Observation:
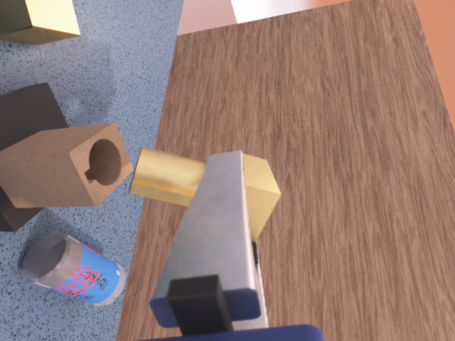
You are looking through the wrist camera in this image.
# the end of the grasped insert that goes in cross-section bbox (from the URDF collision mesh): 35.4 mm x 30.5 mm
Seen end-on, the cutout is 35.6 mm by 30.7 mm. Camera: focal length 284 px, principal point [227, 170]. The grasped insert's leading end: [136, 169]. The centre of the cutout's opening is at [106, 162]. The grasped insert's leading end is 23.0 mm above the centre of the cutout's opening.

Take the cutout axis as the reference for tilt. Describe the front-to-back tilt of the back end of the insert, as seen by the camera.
Leaning away from the camera
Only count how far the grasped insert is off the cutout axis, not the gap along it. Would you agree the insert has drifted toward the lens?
Yes
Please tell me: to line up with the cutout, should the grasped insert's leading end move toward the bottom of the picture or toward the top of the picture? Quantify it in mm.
6 mm up
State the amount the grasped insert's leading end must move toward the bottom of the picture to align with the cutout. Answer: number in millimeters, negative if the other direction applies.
-6
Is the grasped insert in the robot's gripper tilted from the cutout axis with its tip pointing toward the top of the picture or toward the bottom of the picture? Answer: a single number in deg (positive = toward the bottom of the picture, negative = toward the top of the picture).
-19
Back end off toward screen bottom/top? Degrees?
Toward screen bottom, 19°
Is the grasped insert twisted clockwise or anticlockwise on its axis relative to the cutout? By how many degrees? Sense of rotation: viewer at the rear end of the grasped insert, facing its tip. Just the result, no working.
2 degrees clockwise
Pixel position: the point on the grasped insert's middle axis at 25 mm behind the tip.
[175, 179]
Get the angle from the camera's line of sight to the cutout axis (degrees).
51
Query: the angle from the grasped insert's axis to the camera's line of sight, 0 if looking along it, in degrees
87
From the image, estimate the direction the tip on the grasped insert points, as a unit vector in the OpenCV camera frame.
[-0.94, -0.25, -0.24]
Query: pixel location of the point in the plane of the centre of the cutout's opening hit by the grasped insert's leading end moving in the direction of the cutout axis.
[105, 171]
